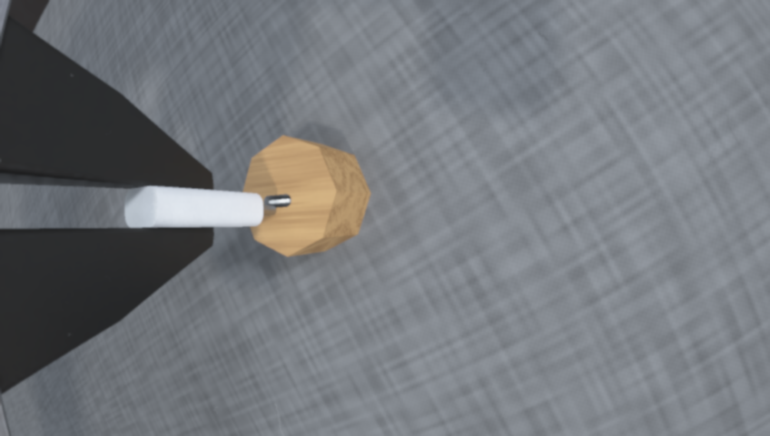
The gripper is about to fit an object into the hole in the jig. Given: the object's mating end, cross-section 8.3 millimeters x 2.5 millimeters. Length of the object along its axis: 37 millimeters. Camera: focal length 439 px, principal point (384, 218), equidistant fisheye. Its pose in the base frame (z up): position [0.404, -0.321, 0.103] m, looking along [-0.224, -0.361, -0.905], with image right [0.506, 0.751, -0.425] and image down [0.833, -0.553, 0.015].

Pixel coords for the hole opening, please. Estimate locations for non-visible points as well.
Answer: (277, 201)
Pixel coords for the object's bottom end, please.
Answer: (264, 210)
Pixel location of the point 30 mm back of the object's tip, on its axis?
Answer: (170, 208)
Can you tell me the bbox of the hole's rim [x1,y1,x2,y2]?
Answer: [263, 193, 291, 208]
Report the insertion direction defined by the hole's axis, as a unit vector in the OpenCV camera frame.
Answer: [0.42, -0.01, 0.91]
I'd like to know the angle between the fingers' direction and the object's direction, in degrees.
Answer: 0.0°
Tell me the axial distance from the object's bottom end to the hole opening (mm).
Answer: 0 mm
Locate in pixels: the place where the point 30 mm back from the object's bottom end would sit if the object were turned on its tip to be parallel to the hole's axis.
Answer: (170, 211)
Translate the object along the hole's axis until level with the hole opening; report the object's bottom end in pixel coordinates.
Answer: (264, 210)
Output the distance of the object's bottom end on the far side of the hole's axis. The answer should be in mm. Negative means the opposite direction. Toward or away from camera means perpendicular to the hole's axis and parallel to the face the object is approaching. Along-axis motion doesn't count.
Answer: 4
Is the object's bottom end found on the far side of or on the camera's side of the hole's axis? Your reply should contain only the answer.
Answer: Far side
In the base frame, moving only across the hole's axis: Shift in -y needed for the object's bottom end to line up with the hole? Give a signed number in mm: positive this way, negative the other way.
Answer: -5
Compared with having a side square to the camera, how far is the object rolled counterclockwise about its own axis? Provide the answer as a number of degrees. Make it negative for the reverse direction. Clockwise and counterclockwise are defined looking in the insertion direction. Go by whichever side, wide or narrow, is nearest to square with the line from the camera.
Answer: 3.4
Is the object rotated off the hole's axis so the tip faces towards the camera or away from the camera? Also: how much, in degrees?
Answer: Towards, 0.4°
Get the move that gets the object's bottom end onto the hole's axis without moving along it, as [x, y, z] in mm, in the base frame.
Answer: [0.3, 4.7, 0.0]
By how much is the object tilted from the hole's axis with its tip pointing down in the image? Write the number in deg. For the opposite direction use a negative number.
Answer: 1.2
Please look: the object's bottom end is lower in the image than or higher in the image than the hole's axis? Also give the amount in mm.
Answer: Lower, 2 mm
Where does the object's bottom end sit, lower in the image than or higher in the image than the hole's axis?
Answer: Lower
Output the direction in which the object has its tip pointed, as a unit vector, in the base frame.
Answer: [0.02, -0.01, -1.00]
